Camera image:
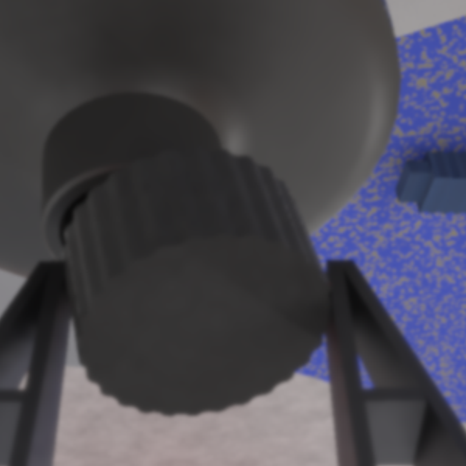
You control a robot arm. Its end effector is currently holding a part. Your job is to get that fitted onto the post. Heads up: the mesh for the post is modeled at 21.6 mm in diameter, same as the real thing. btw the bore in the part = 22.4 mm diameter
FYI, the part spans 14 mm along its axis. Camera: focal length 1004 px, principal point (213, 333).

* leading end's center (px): (183, 245)
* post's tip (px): (137, 232)
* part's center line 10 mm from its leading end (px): (200, 308)
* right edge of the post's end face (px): (227, 226)
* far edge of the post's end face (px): (142, 287)
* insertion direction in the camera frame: [-0.08, -0.82, 0.57]
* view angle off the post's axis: 49°
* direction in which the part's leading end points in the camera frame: [-0.20, -0.72, 0.66]
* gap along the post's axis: 2.6 mm
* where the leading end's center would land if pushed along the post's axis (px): (181, 228)
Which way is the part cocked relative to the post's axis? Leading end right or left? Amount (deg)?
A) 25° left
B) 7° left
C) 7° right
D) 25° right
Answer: B
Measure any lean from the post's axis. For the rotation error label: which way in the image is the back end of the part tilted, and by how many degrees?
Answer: Right, 7°
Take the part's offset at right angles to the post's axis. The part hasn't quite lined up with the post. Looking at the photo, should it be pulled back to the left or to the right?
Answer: It should be pulled back to the left.
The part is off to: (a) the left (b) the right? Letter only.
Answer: b
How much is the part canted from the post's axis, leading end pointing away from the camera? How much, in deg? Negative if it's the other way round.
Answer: 8
